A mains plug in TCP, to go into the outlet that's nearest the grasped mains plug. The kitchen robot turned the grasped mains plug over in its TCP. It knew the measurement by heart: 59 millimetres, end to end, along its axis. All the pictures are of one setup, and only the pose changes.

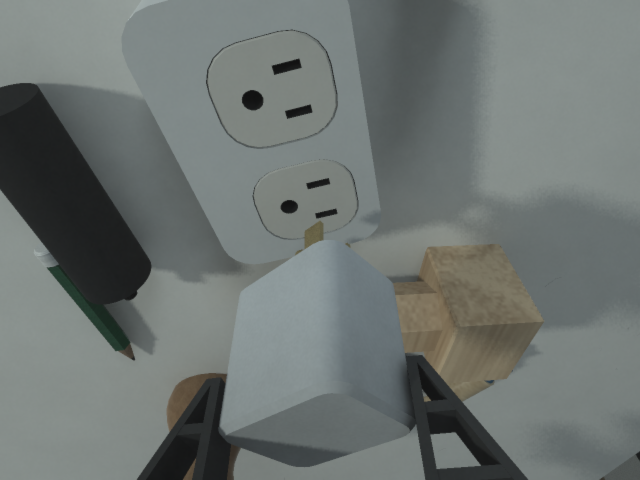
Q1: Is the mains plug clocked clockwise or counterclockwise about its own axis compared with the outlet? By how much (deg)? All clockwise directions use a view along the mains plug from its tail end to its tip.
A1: counterclockwise, 30°
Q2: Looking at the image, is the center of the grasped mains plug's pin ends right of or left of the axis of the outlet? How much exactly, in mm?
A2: right, 1.0 mm
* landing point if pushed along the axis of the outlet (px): (312, 222)

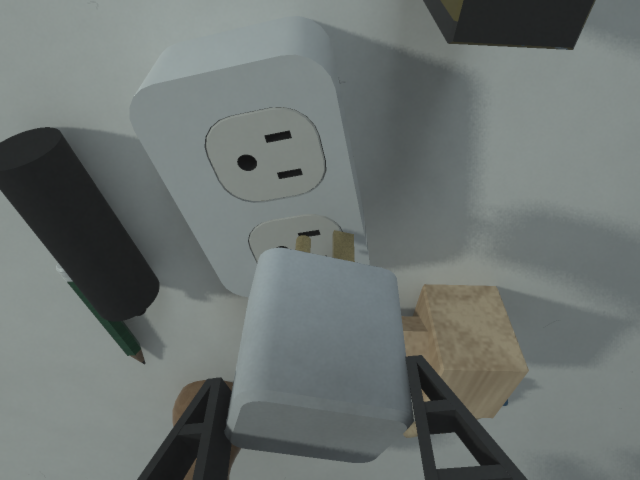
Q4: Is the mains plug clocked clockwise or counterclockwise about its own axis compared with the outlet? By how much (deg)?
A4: clockwise, 27°
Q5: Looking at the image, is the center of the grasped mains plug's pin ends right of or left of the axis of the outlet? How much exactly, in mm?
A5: right, 7.6 mm
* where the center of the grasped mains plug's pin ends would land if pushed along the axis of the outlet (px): (321, 227)

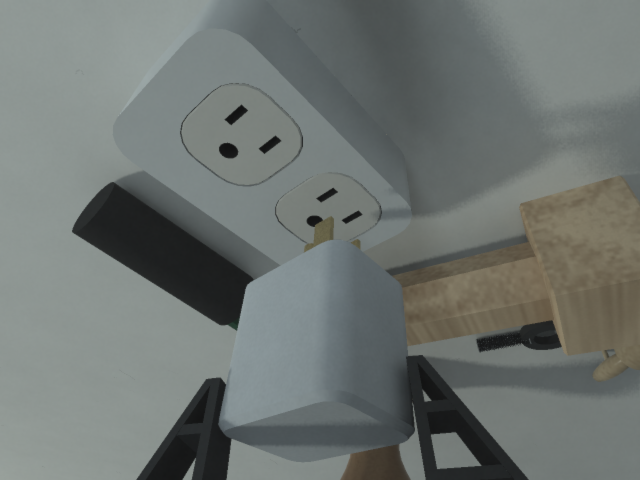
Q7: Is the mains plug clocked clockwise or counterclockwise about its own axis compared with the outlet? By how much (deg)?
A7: 0°
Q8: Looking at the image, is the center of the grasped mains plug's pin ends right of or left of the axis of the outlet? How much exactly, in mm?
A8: left, 0.3 mm
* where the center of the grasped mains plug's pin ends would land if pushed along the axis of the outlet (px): (327, 212)

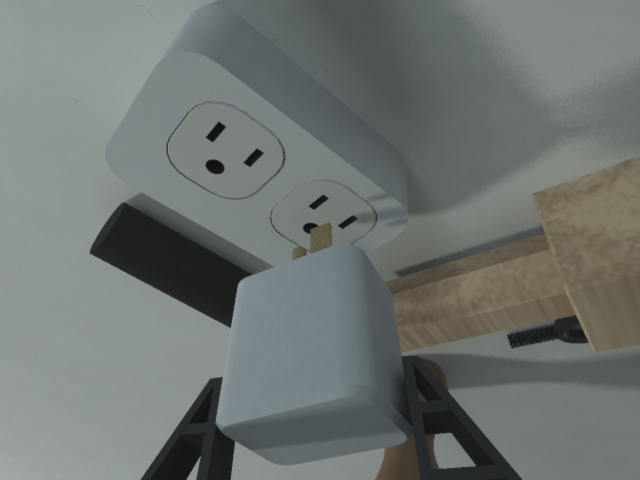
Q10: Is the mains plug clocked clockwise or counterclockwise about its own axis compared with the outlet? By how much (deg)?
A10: clockwise, 21°
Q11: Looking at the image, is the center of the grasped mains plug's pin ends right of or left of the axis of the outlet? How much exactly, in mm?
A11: left, 1.4 mm
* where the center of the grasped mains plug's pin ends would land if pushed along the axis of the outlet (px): (318, 223)

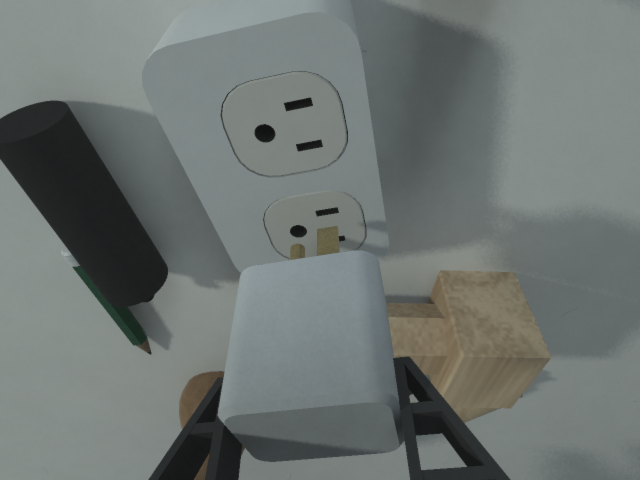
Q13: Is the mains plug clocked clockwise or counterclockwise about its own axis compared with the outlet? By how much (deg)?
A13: 0°
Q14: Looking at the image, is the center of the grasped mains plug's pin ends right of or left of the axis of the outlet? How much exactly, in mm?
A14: 0.0 mm
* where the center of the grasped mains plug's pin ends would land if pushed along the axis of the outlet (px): (315, 228)

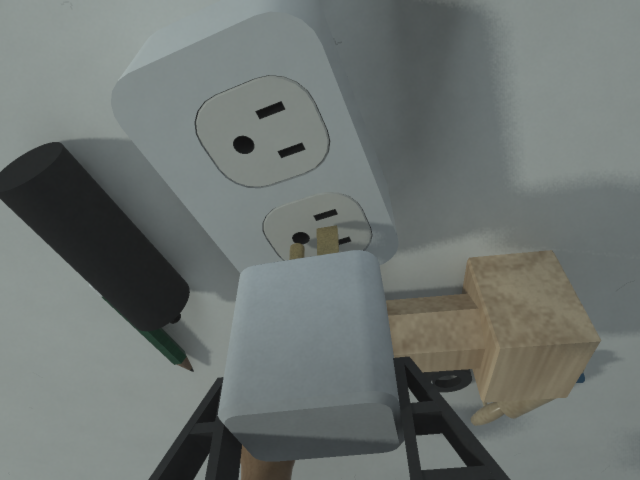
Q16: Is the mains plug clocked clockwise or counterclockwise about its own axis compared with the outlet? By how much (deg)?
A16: clockwise, 10°
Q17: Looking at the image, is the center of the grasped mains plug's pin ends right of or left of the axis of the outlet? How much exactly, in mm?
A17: left, 0.8 mm
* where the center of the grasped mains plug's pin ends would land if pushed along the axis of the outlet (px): (315, 238)

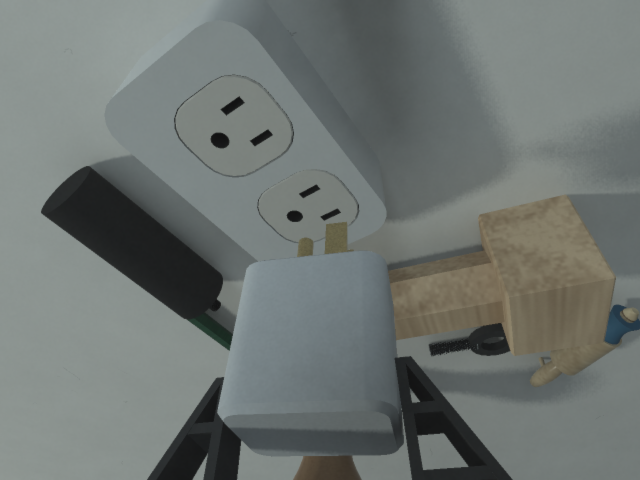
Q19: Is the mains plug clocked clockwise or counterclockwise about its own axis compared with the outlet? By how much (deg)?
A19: clockwise, 22°
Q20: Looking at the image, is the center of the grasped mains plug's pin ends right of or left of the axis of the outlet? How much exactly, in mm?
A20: right, 5.6 mm
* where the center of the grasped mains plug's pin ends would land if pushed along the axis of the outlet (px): (324, 202)

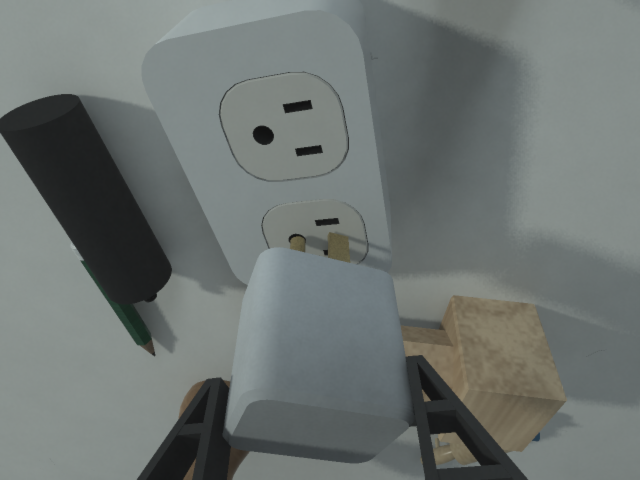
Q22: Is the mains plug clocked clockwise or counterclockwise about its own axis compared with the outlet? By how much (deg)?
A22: clockwise, 31°
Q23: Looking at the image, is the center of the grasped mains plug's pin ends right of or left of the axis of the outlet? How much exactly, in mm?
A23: right, 0.5 mm
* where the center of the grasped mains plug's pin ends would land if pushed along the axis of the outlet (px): (316, 242)
